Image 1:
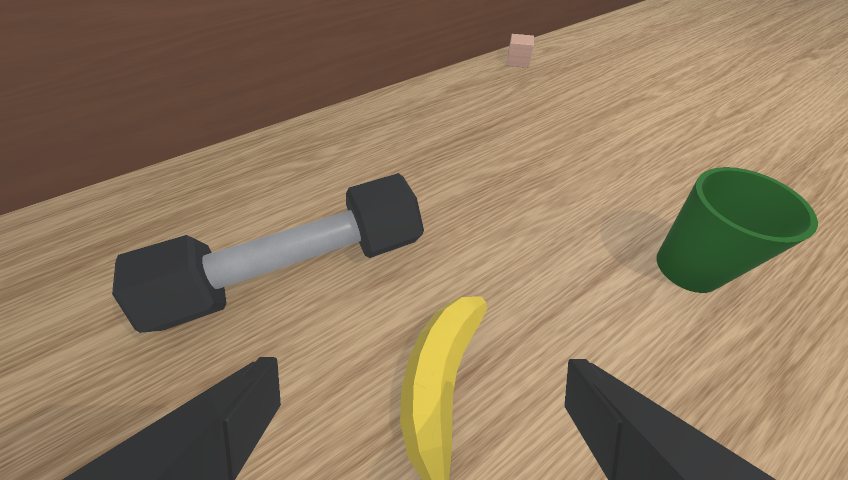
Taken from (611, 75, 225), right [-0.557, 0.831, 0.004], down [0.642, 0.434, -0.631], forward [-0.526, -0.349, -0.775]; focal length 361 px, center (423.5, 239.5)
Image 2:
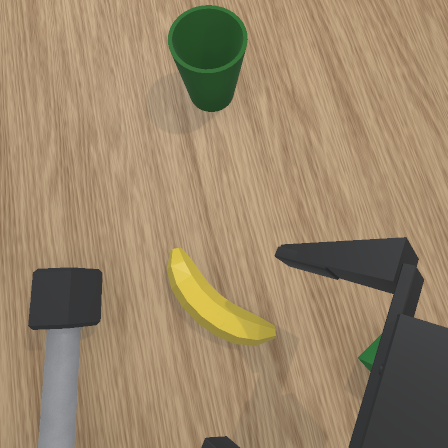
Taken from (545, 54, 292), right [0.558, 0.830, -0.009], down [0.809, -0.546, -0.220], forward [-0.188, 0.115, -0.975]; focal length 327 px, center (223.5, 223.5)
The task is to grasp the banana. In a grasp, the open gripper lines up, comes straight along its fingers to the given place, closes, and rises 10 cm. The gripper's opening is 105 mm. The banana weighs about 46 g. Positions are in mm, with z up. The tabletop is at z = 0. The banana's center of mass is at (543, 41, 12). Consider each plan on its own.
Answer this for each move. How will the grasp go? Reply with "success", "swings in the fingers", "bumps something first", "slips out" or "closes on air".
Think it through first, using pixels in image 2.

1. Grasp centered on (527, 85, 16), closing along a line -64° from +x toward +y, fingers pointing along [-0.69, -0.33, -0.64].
Open fingertips: (213, 313) and (274, 206)
Their height above the table: 16 mm
Way in: a finger hits the banana at (236, 336).
Answer: bumps something first

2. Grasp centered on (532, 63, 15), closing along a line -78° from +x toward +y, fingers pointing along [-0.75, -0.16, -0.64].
Open fingertips: (181, 324) and (269, 233)
Their height above the table: 15 mm
Way in: clear.
The fingers overlap it by 25 mm from their tips.
Width at the pads: 30 mm
Once gripped, the pads press on it about 10° from head-on.
Weight: about 46 g
Center of mass: (212, 303)
The pads can hold that.
Answer: success

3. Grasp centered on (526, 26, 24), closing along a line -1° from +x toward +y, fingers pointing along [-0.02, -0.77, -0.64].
Open fingertips: (152, 243) and (219, 356)
Their height above the table: 24 mm
Way in: clear.
The fingers overlap it by 13 mm from their tips.
They meet a corner or a slope.
That's too steep for friction to hold.
Answer: slips out

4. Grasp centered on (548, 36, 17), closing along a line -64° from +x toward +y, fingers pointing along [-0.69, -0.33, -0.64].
Open fingertips: (176, 373) and (242, 257)
Their height above the table: 17 mm
Way in: clear.
The fingers overlap it by 22 mm from their tips.
Width at the pads: 29 mm
Once gripped, the pads press on it about 5° from head-on.
Weight: about 46 g
Center of mass: (212, 303)
The pads can hold that.
Answer: success

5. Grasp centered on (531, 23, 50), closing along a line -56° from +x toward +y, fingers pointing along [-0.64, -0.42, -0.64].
Open fingertips: (149, 377) and (209, 238)
Their height above the table: 50 mm
Way in: clear.
Between the pads: nothing. They close 24 mm to the side of it.
Answer: closes on air

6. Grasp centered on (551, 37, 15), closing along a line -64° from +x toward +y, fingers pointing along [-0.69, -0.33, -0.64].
Open fingertips: (179, 374) and (245, 260)
Their height above the table: 15 mm
Way in: clear.
The fingers overlap it by 25 mm from their tips.
Width at the pads: 29 mm
Once gripped, the pads press on it head-on.
Weight: about 46 g
Center of mass: (212, 303)
The pads can hold that.
Answer: success

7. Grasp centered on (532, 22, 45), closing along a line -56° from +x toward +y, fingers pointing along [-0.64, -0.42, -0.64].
Open fingertips: (149, 378) and (208, 241)
Their height above the table: 45 mm
Way in: clear.
Between the pads: nothing. They close 17 mm to the side of it.
Answer: closes on air
